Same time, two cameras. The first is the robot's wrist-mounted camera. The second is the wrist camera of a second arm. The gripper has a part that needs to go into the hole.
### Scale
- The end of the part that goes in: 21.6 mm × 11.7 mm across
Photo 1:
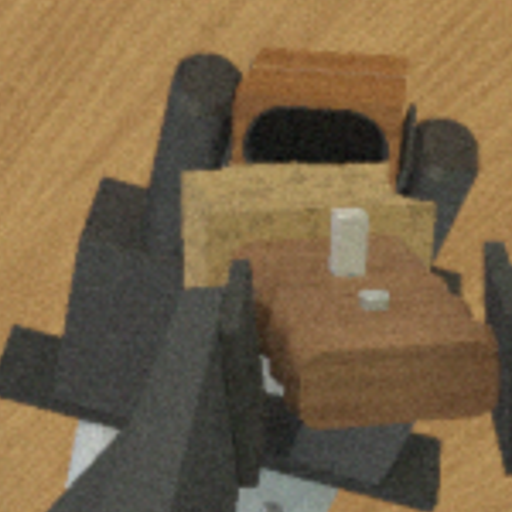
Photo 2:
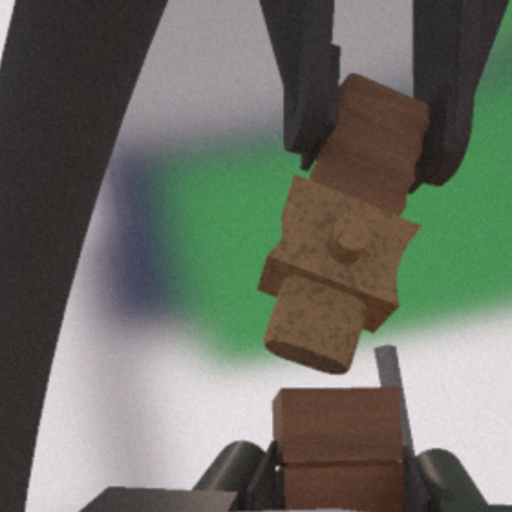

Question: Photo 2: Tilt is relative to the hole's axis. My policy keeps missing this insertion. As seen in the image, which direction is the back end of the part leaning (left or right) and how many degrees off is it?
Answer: Right, 18.2 degrees
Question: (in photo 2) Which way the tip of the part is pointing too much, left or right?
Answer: It points too much to the left.
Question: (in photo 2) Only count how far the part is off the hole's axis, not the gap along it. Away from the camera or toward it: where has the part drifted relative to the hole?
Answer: Toward it
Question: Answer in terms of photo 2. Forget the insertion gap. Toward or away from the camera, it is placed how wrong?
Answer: Too much toward the camera
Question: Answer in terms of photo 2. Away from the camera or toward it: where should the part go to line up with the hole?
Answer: Away from it
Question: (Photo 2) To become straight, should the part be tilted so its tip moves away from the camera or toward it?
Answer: It should be tilted so its tip moves away from the camera.
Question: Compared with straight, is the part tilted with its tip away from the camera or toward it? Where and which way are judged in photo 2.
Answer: It's tilted with its tip toward the camera.
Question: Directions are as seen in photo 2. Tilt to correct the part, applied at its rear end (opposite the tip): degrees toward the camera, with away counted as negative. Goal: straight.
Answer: 8.4°
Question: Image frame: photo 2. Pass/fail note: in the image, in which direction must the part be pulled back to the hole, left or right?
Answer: Right
